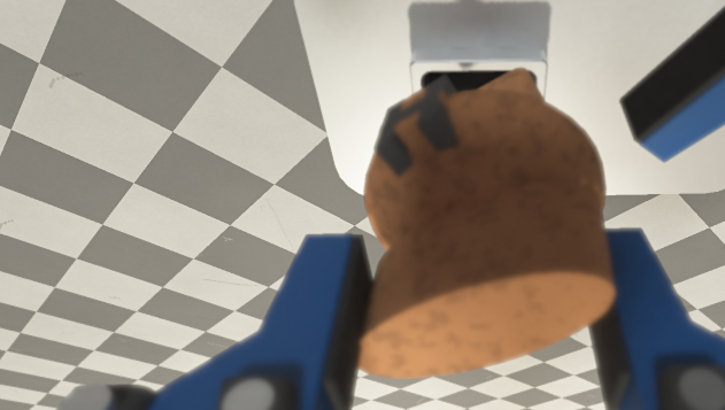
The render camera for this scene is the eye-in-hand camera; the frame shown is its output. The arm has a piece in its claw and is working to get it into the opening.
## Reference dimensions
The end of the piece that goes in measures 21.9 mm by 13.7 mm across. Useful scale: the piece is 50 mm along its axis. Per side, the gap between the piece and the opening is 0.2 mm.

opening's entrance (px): (479, 105)
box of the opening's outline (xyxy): [422, 72, 535, 136]
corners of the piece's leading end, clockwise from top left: (425, 117), (522, 64), (555, 122), (463, 167)
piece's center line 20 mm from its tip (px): (484, 185)
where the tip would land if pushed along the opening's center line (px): (488, 92)
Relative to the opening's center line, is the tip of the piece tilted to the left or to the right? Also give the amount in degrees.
5° right
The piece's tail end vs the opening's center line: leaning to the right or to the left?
left
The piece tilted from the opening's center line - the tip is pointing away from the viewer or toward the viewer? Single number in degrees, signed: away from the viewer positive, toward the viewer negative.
0
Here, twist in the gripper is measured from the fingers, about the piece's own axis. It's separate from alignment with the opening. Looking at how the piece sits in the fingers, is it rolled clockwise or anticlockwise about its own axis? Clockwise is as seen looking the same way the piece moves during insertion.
anticlockwise
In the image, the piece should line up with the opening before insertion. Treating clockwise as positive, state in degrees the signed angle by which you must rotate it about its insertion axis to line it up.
+31°
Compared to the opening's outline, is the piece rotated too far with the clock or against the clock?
against
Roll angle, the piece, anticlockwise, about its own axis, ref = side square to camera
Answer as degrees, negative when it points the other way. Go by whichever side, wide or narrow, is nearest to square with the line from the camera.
+36
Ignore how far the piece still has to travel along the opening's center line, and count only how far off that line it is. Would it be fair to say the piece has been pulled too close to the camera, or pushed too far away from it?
pulled
